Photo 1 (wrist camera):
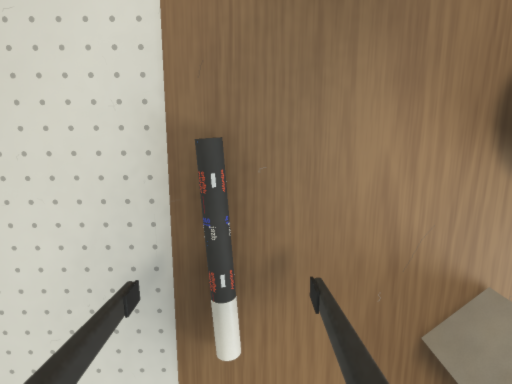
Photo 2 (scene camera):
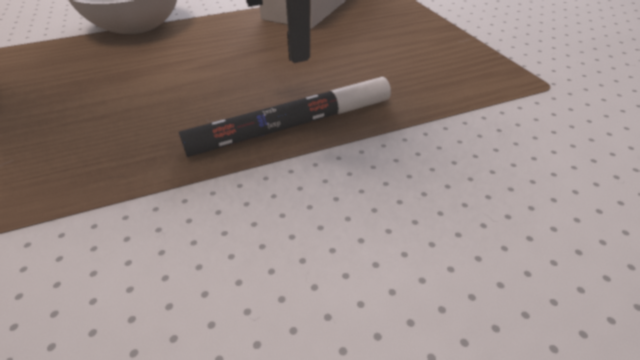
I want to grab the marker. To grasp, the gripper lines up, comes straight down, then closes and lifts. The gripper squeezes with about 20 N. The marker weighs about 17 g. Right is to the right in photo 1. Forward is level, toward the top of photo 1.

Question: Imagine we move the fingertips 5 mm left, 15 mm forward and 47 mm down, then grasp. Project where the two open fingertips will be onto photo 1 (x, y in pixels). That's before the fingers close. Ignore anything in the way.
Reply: (158, 227) and (289, 224)

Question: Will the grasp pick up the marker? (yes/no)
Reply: no
